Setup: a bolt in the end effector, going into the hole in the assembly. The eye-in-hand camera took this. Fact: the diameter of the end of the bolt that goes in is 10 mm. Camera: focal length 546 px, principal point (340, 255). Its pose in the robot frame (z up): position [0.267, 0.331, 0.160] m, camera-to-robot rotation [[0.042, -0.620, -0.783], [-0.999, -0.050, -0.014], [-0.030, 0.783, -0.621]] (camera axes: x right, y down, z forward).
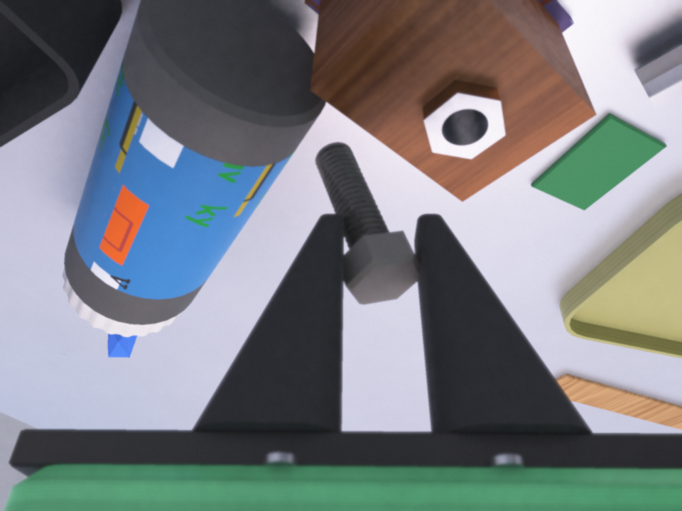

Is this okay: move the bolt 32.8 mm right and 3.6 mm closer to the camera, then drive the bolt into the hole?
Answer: Not yet. Swing the bolt's back end 18.1° left and 3.7° closer to the camera, pivoting on its tip. Then make that move, and guide it straight in.

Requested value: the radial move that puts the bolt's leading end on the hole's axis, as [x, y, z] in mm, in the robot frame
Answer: [8.9, -31.8, 0.0]

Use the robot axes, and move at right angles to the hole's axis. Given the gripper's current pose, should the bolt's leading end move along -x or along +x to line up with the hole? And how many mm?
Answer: +x, 8.9 mm

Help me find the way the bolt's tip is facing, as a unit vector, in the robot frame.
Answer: [0.01, 0.32, -0.95]

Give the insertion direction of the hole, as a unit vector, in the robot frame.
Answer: [0.00, 0.00, -1.00]
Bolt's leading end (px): (333, 156)
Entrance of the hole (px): (464, 127)
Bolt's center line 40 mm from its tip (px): (386, 281)
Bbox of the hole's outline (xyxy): [441, 108, 488, 145]
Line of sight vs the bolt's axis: 44.9°
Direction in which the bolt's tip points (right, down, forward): [-0.29, -0.76, 0.58]
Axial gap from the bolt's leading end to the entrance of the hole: 2.7 mm
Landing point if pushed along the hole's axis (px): (333, 149)
